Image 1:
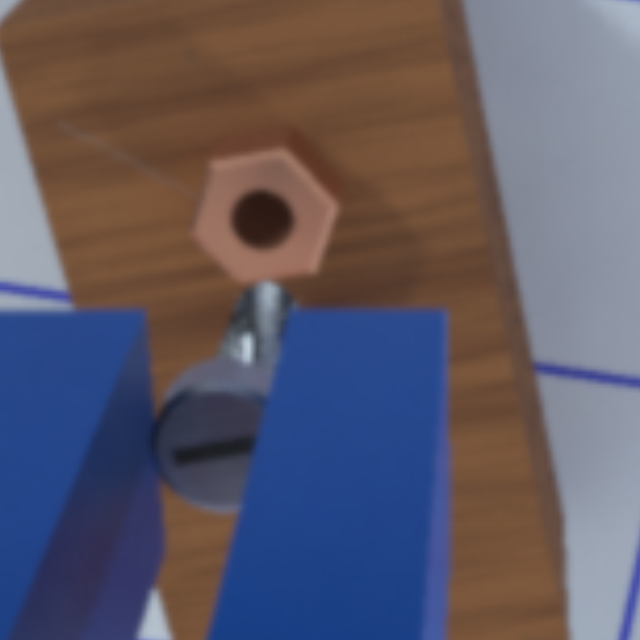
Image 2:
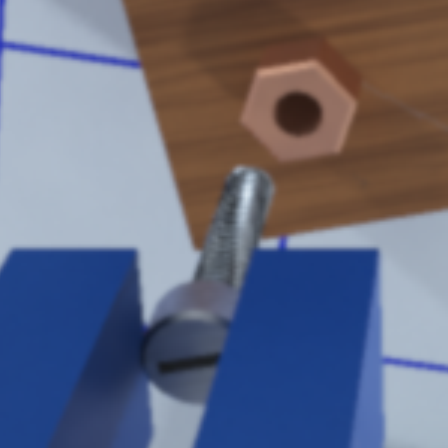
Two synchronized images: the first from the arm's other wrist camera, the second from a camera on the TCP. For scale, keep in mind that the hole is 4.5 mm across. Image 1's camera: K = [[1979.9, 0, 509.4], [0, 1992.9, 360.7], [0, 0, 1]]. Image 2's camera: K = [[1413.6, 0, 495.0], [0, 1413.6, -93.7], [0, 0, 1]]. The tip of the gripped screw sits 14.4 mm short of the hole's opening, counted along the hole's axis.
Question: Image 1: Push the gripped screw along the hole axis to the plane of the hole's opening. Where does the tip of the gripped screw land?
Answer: [290, 231]

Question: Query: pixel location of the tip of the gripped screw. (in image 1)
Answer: [267, 310]

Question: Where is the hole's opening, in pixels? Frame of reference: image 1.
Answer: [262, 220]

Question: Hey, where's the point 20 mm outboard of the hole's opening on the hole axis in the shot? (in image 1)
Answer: [224, 333]

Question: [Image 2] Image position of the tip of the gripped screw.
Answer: [249, 187]

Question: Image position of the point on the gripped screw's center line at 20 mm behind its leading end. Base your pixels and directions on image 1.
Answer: [224, 439]

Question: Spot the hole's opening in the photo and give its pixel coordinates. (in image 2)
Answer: [297, 114]

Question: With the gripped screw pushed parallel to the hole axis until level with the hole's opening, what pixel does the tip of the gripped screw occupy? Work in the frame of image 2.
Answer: [276, 106]

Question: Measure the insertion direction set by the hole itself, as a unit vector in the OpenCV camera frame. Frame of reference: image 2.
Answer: [0.00, -0.31, 0.95]

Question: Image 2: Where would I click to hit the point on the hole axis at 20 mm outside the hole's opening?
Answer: [263, 233]

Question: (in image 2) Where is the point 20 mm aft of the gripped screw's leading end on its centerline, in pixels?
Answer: [200, 348]

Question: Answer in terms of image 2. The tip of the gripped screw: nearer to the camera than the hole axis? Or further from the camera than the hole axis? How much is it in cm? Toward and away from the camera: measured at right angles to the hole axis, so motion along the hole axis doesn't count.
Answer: 0.0 cm

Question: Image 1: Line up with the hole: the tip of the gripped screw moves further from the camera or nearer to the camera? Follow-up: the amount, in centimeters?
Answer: 0.0 cm
